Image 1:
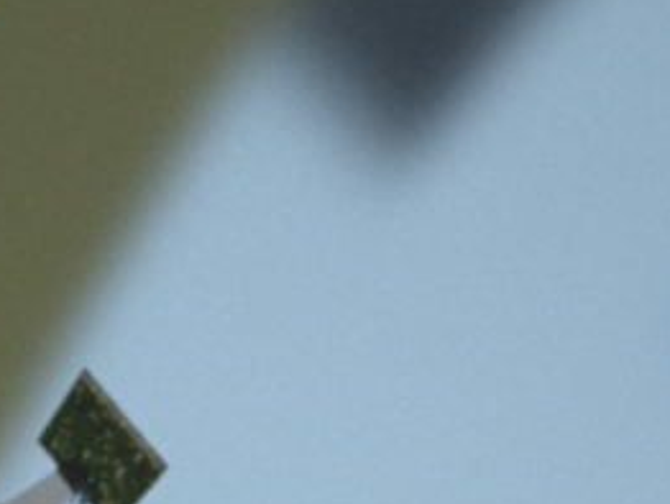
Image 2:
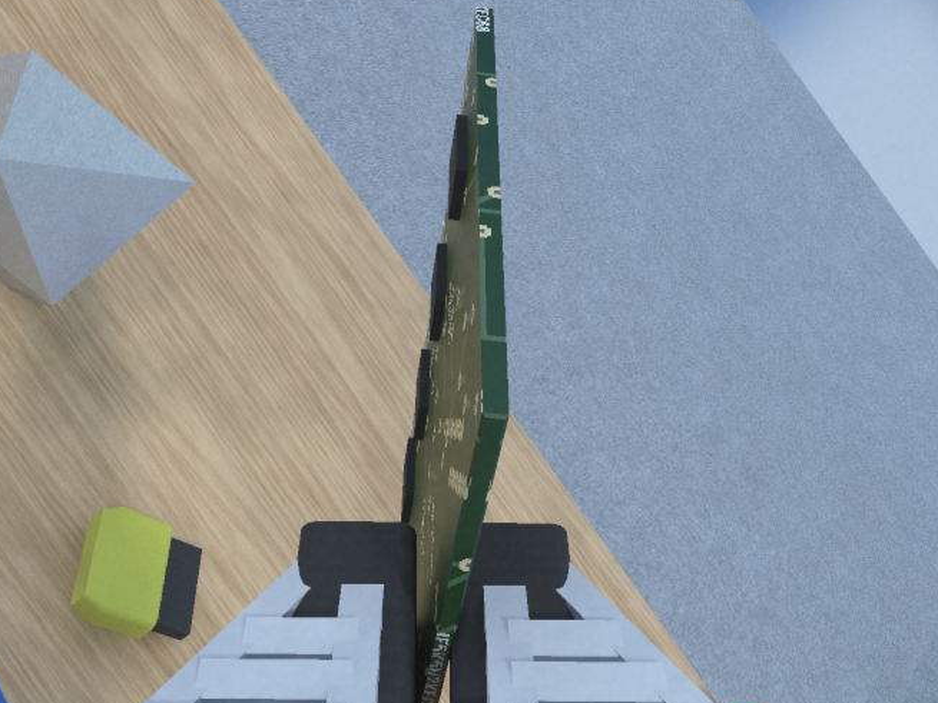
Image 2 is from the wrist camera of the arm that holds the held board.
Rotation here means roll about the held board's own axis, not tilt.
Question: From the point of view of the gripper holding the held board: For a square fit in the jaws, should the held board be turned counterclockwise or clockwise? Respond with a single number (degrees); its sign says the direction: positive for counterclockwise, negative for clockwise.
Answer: 7

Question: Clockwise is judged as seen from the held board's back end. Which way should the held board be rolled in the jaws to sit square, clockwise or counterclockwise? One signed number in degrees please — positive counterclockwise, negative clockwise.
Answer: 7

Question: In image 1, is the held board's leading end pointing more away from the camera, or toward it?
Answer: Toward

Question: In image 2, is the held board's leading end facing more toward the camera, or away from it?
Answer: Away

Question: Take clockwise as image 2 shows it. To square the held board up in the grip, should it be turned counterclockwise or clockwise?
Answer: Counterclockwise

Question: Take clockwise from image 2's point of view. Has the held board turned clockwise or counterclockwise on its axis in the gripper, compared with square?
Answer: Clockwise
